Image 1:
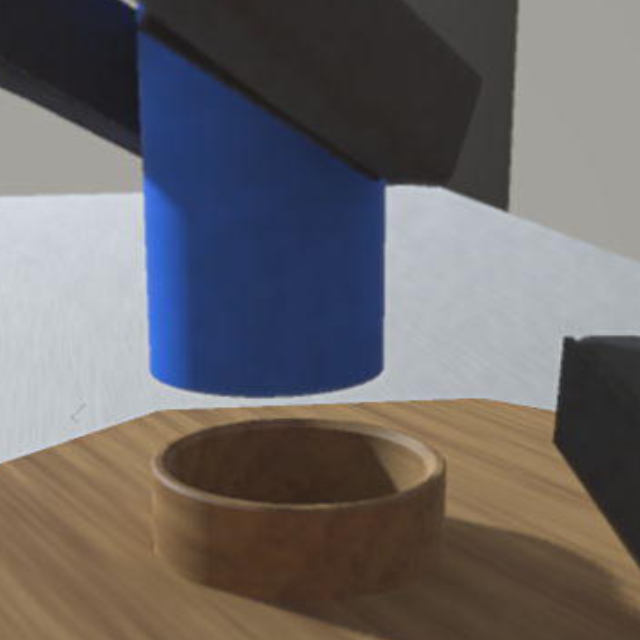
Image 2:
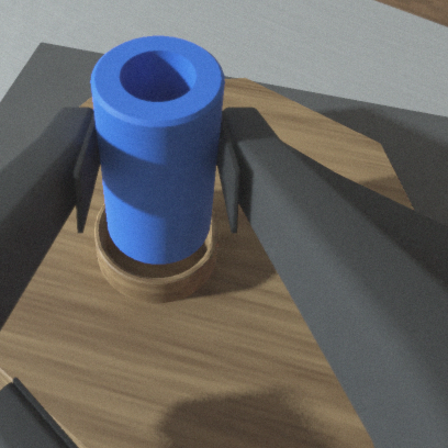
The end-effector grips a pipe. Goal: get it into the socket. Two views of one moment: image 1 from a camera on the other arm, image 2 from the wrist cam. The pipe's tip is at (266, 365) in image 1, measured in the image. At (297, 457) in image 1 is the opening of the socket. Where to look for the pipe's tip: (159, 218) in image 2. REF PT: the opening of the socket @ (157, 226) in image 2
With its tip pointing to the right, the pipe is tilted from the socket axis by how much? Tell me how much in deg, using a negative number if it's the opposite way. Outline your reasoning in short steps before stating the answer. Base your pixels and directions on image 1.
Tip at (266, 365)
20 mm back along its center line: (263, 189)
If it were straight, that would be at (265, 189)
The difference has a component of 2.0 px to the left
At about 9.15 px/mm, that's 2.0 / 9.15 = 0.2 mm
Its top leans asin(0.2 / 20) = 1° that way, so its tip points to the right
So: 1

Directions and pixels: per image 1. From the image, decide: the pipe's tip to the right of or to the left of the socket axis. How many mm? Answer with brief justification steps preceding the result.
Tip at (266, 365), socket at (297, 457)
Gap along the axis ≈ 12.5 mm
Pushed straight in, it lands at (266, 470)
Its miss has a component of 31.3 px to the left
Scale that way ≈ 8.53 px/mm
Offset = 31.3 / 8.53 = 3.7 mm
So: left, 3.7 mm

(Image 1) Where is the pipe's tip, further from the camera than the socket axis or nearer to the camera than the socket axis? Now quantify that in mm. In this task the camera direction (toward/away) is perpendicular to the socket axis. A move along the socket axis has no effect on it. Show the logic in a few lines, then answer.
Image 1: tip at (266, 365), socket at (297, 457)
Image 2: tip at (159, 218), socket at (157, 226)
Let g be the gap along the axis, d the offset away from image 1's camera, and s the offset to the right in image 1
s ≈ -3.7 mm
In image 1 it looks 10.3 mm out along the axis: 0.95 g + 0.32 d = 10.3
In image 2 it looks 0.5 mm across the axis (right is positive): -0.68 d + 0.73 s = 0.5
Solving: g = 12.4 mm, d = -4.7 mm
So: nearer, 4.7 mm
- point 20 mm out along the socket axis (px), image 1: (298, 292)
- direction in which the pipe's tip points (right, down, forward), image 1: [0.03, 0.97, 0.25]
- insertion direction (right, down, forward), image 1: [0.02, 0.97, 0.25]
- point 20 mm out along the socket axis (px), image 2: (156, 182)
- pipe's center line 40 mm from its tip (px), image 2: (158, 108)
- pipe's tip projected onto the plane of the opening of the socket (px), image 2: (159, 245)
